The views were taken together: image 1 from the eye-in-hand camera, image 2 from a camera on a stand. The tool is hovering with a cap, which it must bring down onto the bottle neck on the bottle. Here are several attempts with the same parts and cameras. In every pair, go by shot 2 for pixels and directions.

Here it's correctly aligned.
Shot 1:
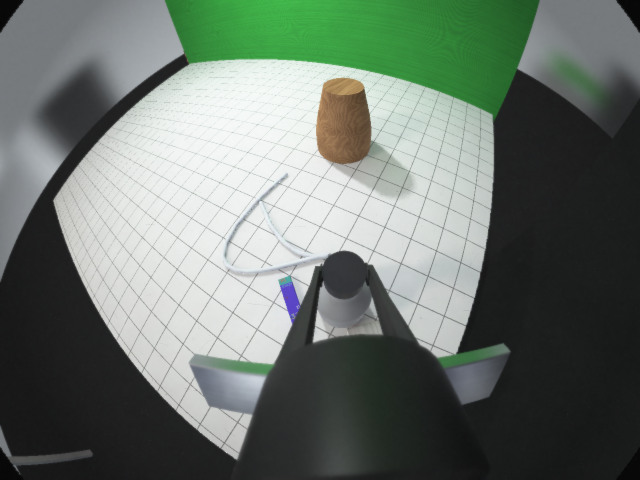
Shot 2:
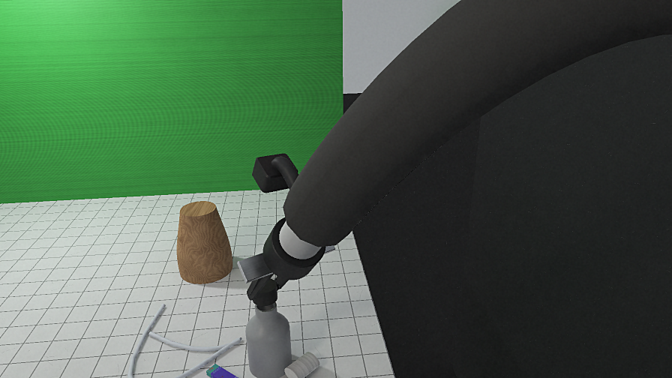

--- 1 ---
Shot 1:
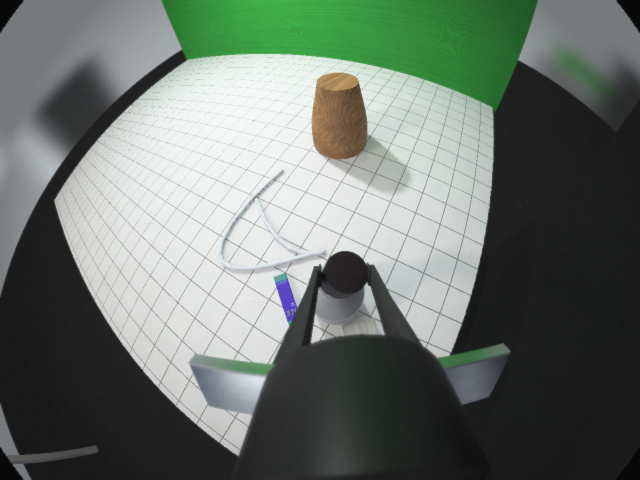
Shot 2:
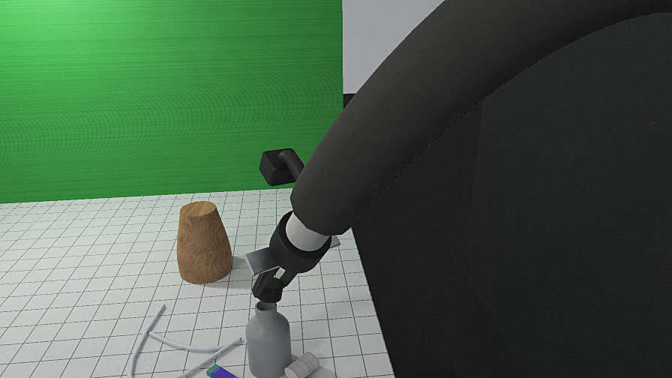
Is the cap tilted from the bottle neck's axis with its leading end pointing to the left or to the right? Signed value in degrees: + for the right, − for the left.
-12

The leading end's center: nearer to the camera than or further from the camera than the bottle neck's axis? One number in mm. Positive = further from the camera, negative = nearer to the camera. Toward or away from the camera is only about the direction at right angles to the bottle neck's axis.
+2.0

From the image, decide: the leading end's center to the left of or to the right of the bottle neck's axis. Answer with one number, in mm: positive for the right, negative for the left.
+4.9
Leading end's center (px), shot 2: [268, 296]

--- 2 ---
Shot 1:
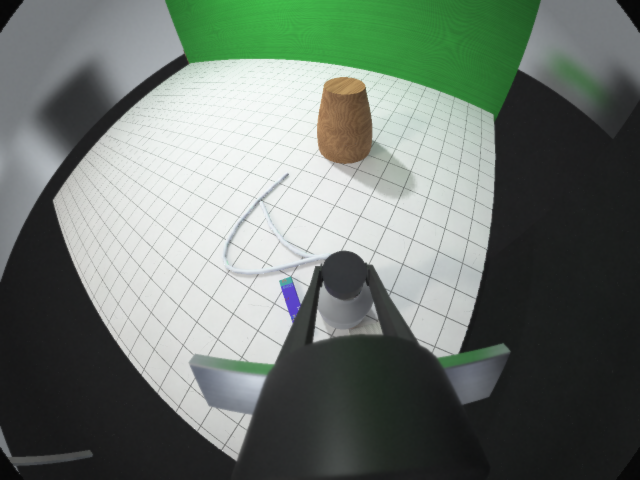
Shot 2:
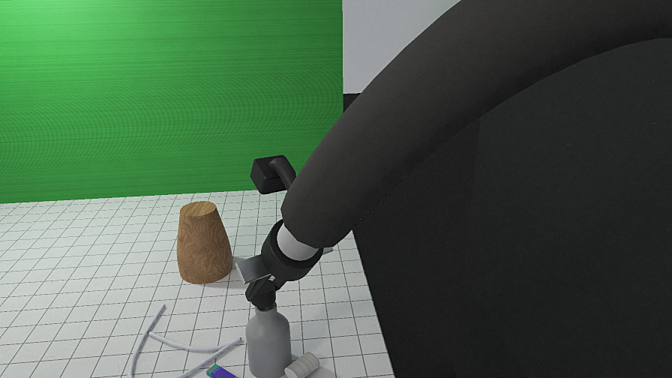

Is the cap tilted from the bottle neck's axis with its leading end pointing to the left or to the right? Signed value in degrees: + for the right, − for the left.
0

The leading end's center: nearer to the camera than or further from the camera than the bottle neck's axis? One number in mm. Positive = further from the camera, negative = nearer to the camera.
+0.9

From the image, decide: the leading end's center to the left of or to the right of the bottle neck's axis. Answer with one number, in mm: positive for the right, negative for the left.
-2.1
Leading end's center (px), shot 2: [263, 299]

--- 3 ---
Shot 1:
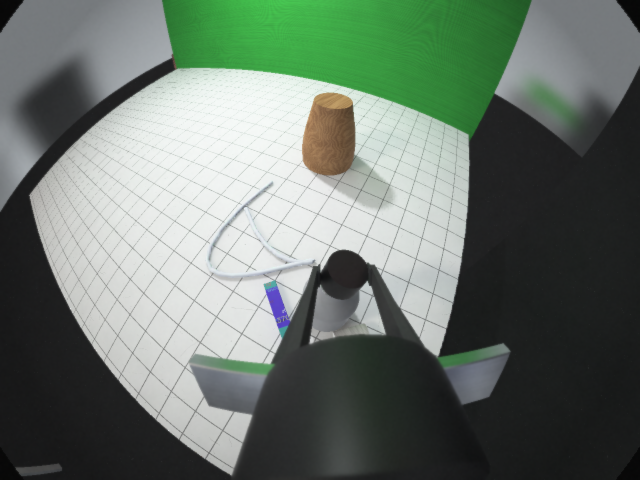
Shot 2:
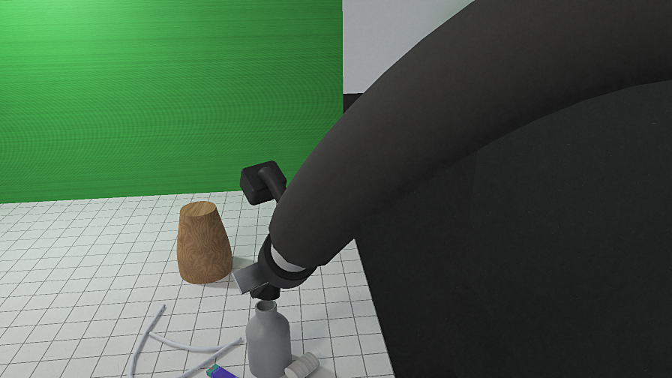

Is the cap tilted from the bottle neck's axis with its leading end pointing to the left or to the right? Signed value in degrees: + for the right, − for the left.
-9

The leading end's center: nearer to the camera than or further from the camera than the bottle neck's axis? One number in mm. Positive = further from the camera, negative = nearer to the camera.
-5.0

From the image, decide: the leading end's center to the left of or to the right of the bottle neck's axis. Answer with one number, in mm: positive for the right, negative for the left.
+2.9
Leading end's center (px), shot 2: [267, 295]
